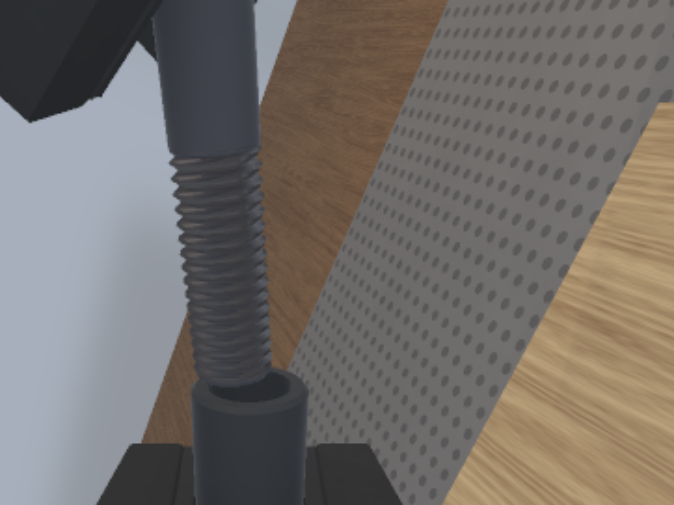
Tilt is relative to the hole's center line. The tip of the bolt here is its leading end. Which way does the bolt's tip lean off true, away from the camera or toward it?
Away

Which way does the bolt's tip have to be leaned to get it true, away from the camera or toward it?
Toward

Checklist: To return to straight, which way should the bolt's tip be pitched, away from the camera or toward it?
The tip should be pitched 6° toward the camera.

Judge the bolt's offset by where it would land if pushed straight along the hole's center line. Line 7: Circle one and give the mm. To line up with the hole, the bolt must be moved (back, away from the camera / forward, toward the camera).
Back, away from the camera, 3.4 mm

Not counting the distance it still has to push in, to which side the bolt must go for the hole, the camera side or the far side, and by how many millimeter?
To the far side, 3.4 mm.

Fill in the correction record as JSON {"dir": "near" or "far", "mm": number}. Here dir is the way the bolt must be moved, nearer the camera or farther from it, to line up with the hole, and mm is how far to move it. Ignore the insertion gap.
{"dir": "far", "mm": 3.4}

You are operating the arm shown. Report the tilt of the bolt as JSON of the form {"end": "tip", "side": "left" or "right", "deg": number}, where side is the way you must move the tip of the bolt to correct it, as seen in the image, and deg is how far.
{"end": "tip", "side": "left", "deg": 4}

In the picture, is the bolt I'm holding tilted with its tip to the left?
No

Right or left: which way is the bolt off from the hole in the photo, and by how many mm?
Left, 1.2 mm

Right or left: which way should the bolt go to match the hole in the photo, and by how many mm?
Right, 1.2 mm
